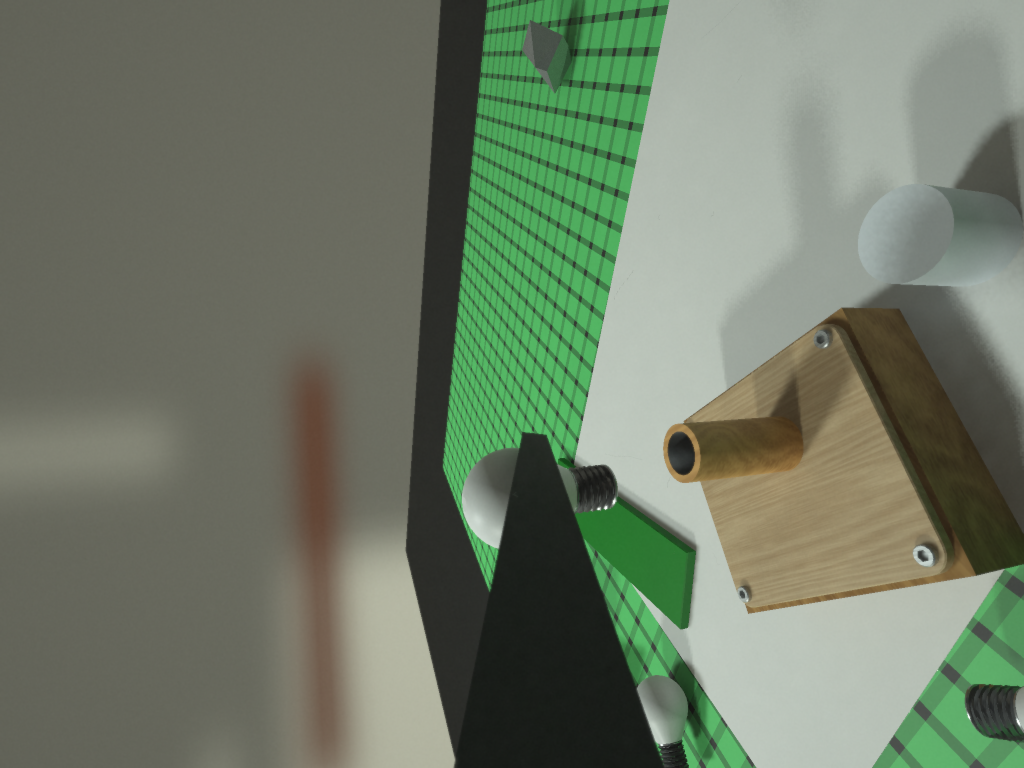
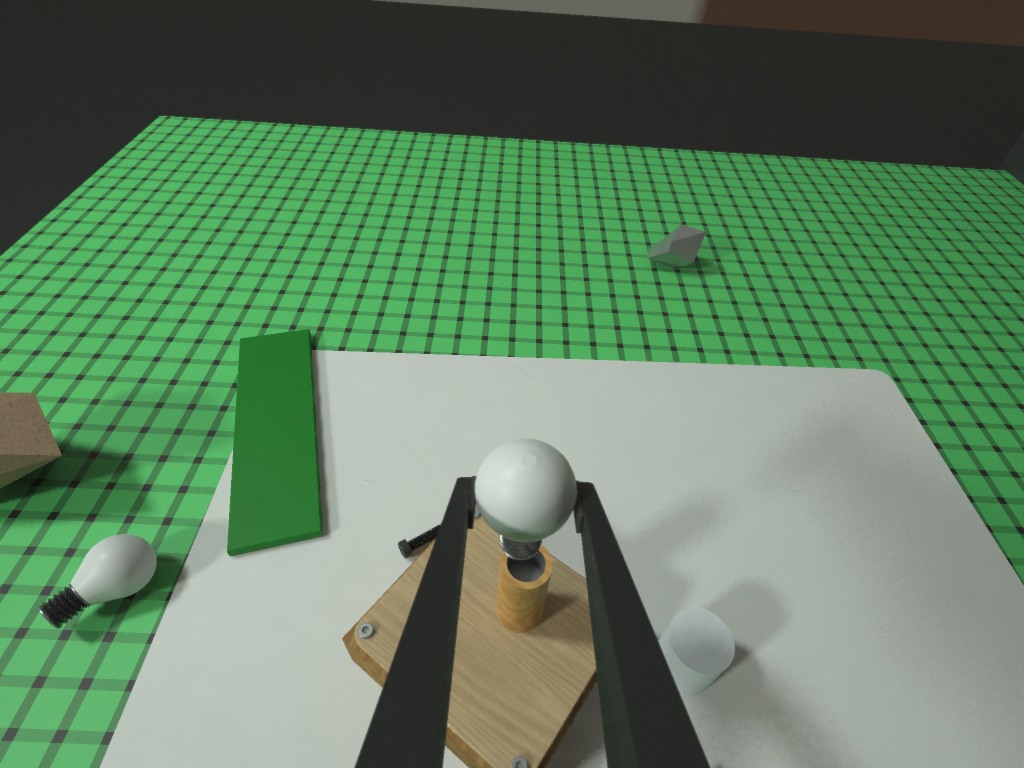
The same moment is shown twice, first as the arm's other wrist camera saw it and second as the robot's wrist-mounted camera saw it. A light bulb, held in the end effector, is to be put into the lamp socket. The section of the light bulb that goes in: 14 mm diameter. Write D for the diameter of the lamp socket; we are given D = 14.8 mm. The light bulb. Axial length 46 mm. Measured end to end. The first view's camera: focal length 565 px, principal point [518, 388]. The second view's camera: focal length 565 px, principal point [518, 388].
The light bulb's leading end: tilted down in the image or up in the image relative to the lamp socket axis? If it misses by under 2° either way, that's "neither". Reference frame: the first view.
neither

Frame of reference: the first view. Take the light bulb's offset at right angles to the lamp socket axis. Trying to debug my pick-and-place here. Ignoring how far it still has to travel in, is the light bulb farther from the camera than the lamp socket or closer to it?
Closer

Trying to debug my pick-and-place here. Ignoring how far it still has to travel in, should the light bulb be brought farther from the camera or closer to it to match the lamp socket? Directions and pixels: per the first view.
Farther
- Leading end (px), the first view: [607, 486]
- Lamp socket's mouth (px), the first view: [680, 453]
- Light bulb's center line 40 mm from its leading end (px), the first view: [483, 502]
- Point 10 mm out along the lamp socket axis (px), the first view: [655, 455]
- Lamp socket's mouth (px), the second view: [526, 563]
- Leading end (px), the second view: [520, 541]
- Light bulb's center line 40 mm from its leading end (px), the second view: [527, 472]
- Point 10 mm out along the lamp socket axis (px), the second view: [528, 550]
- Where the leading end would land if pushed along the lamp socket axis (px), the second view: [515, 582]
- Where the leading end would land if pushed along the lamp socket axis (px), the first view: [690, 476]

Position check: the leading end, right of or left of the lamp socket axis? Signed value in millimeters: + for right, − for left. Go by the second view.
-3.1
